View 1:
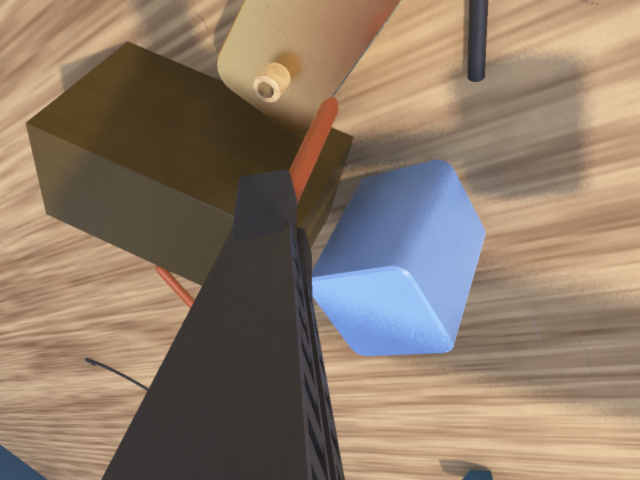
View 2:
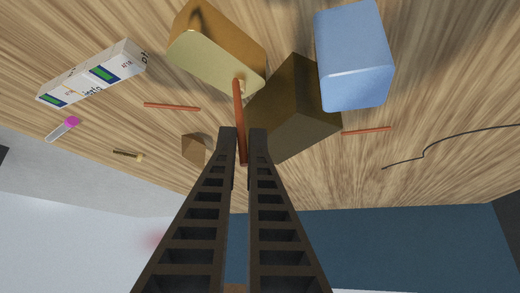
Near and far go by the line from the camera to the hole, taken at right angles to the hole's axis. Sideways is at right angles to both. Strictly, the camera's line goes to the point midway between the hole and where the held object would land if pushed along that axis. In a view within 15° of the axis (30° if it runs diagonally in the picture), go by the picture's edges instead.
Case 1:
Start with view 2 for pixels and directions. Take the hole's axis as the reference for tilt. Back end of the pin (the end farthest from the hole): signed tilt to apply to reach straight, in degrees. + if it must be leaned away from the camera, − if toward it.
2°
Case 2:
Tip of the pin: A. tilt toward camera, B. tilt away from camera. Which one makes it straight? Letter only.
A
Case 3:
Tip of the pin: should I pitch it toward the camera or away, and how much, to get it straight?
Toward, 2°
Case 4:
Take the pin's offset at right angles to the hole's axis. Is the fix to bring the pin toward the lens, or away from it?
Away from the lens, 24.8 mm.
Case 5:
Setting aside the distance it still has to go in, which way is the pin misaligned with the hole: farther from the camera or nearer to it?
Nearer
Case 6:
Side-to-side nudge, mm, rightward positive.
3.5 mm
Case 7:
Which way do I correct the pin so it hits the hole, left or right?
right
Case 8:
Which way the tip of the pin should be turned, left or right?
It should be turned to the right.
